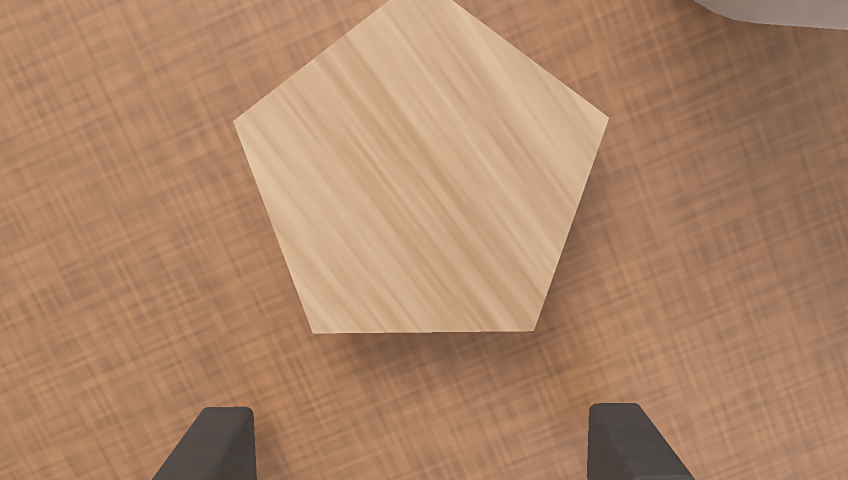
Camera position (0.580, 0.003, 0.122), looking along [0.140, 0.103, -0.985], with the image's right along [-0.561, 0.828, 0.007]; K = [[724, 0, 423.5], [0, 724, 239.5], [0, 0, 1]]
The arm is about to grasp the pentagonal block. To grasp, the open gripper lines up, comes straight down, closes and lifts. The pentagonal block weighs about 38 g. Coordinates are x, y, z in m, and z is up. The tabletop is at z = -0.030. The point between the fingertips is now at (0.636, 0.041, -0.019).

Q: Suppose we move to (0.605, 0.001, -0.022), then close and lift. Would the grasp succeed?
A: No.

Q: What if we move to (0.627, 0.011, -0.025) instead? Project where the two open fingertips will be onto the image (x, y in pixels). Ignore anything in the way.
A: (158, 324) and (488, 321)

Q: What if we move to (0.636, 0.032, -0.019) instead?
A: (216, 421) and (549, 418)
